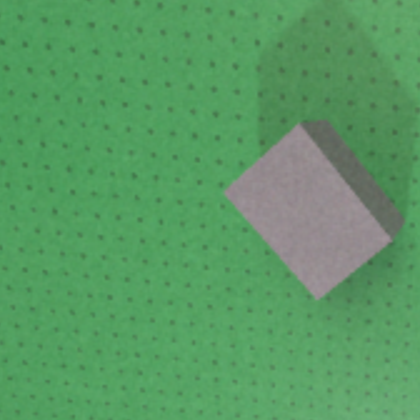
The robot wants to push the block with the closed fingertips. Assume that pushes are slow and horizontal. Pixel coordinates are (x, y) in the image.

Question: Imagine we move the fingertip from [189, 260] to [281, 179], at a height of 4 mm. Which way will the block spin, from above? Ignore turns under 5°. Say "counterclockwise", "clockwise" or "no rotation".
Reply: clockwise
